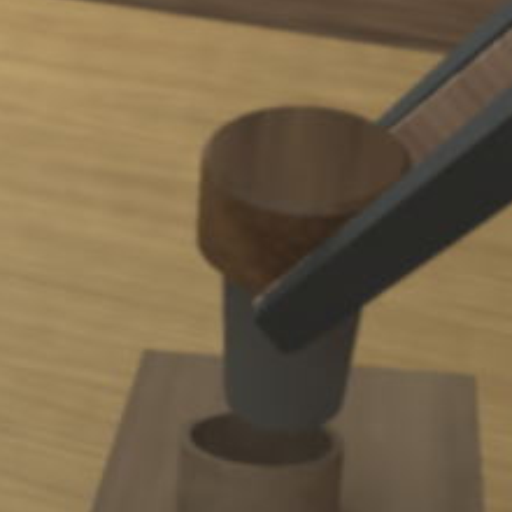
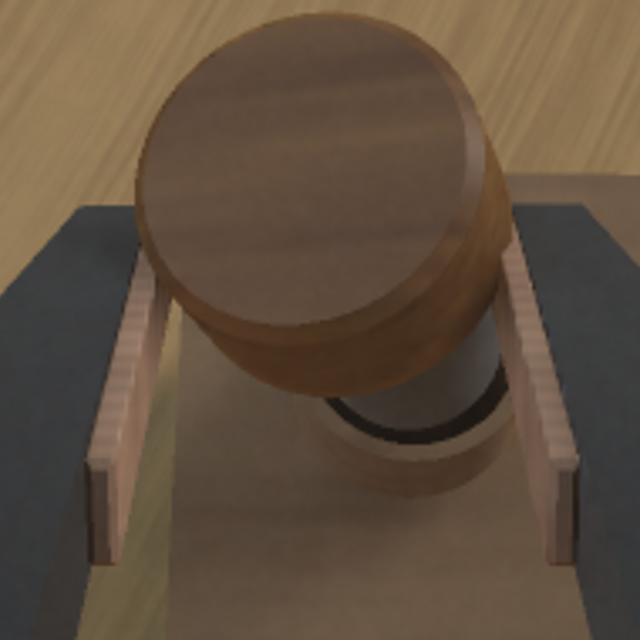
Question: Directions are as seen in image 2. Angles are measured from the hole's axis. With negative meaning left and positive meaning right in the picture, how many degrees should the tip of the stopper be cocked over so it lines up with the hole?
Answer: -15°
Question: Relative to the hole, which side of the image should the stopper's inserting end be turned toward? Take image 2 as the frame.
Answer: Left
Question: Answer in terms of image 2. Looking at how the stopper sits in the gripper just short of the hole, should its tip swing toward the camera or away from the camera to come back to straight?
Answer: Its tip should swing 3° toward the camera.
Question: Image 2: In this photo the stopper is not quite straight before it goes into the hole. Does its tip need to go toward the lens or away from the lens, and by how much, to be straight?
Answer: Toward the lens, 3°
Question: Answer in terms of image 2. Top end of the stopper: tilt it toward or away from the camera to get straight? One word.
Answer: away
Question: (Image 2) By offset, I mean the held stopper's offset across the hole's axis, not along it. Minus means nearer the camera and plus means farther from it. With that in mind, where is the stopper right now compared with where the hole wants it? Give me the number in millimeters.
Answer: -2 mm
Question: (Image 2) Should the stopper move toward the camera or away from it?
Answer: away
